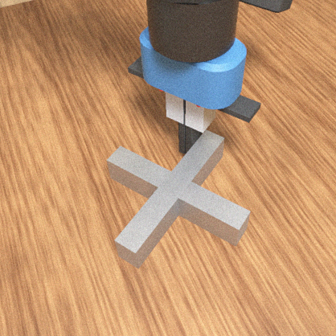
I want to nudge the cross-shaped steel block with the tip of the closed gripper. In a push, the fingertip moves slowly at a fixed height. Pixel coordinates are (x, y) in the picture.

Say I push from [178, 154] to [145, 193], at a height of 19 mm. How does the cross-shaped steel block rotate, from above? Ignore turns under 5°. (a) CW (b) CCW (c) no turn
b
